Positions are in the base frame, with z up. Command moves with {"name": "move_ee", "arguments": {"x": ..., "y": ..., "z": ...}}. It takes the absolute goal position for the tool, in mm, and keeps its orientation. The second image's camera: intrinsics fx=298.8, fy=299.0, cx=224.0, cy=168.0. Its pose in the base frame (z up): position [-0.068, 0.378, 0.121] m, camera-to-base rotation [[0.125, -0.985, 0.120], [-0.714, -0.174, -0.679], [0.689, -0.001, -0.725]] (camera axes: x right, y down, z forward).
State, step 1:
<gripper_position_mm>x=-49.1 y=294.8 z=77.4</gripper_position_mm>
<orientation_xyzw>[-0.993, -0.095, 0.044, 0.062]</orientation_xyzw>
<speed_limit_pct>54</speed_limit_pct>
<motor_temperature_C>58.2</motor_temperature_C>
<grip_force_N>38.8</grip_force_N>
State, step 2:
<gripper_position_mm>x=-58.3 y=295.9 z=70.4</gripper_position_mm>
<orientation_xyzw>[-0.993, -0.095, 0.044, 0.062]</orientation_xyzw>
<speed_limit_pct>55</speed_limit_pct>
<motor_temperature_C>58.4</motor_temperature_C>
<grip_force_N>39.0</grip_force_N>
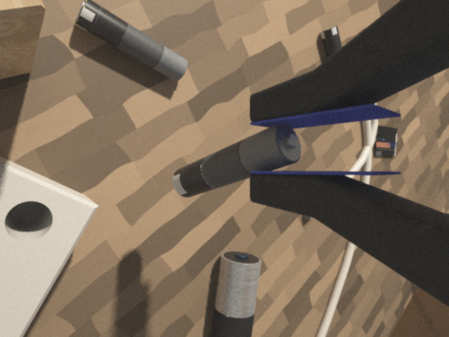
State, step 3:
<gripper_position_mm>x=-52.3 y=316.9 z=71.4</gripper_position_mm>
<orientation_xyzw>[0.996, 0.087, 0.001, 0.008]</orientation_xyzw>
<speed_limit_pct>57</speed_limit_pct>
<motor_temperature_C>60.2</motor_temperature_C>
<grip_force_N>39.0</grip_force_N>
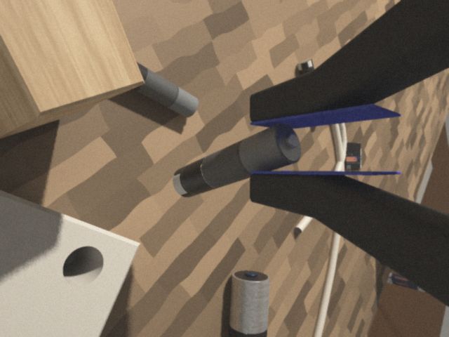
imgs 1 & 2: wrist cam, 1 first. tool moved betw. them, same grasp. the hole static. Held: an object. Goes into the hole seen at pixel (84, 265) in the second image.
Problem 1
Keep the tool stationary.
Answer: {"name": "move_ee", "arguments": {"x": -52.3, "y": 316.9, "z": 71.4}}
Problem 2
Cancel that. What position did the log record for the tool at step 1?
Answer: x=-49.1 y=294.8 z=77.4
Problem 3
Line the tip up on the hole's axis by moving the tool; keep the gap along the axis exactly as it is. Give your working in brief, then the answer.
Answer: Now at x=-52.3 y=316.9 z=71.4
Move by x=-29.4 y=24.7 z=0.0
x: -52.3 - 29.4 = -81.7
y: 316.9 + 24.7 = 341.6
z: 71.4 + 0.0 = 71.4
Answer: {"name": "move_ee", "arguments": {"x": -81.7, "y": 341.6, "z": 71.4}}
